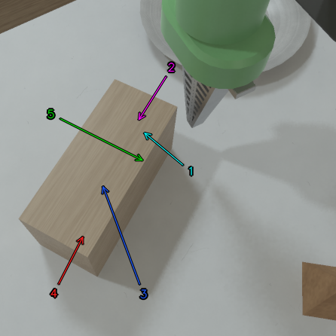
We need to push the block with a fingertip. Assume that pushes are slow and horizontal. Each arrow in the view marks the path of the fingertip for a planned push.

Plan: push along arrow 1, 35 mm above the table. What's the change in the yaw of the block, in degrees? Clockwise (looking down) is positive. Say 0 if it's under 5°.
-24
